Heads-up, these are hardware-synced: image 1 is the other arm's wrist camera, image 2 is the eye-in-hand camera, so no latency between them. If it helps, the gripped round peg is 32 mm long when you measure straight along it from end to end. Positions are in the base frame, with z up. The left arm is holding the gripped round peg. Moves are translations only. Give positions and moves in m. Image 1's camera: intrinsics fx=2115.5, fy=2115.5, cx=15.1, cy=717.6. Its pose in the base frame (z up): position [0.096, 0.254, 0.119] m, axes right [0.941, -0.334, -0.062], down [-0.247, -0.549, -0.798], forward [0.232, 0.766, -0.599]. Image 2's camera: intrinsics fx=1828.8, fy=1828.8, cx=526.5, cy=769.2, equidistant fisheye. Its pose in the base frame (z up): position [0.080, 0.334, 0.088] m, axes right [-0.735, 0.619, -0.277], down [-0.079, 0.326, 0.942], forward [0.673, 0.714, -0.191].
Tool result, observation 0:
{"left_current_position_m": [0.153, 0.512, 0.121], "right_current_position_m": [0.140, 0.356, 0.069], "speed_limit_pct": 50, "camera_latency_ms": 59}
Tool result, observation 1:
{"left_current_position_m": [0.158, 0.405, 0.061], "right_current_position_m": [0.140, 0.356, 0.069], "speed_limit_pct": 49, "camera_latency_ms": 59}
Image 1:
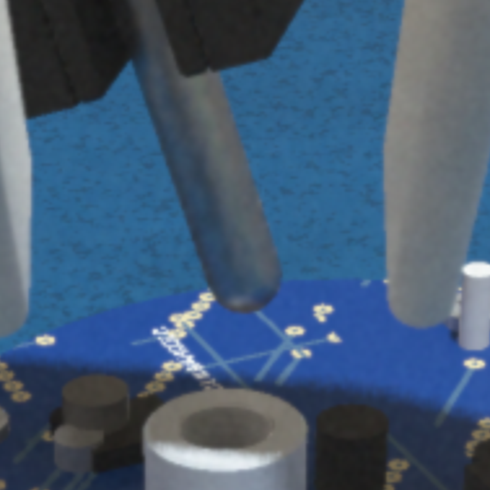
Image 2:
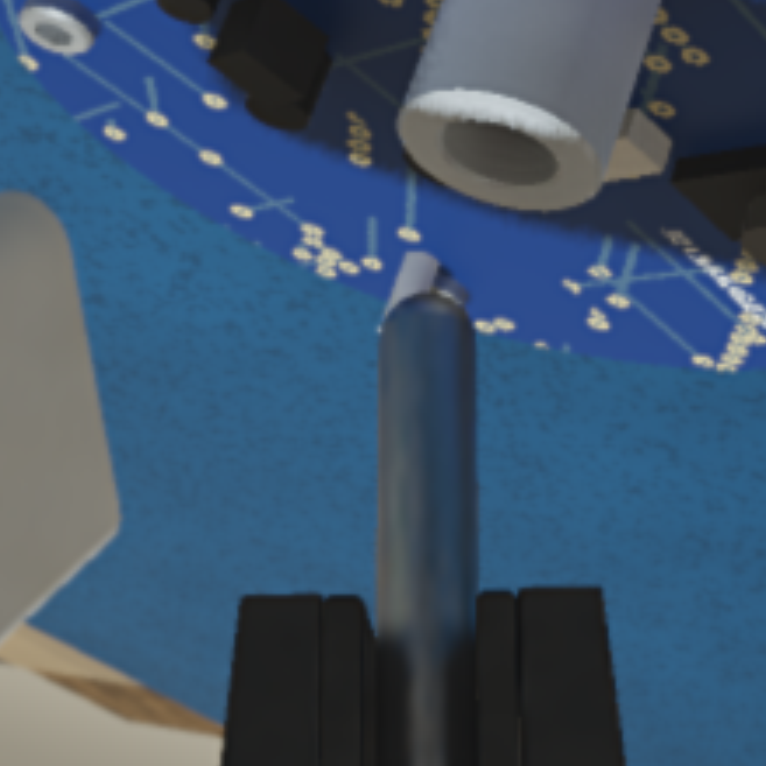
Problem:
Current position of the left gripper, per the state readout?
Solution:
[0.158, 0.405, 0.061]
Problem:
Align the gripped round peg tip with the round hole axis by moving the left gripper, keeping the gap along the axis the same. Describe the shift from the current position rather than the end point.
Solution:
[-0.003, -0.001, 0.000]
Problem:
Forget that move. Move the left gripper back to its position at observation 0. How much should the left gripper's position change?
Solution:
[-0.005, 0.107, 0.060]
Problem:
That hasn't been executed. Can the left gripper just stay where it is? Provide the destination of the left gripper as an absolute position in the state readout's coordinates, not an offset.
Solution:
[0.158, 0.405, 0.061]
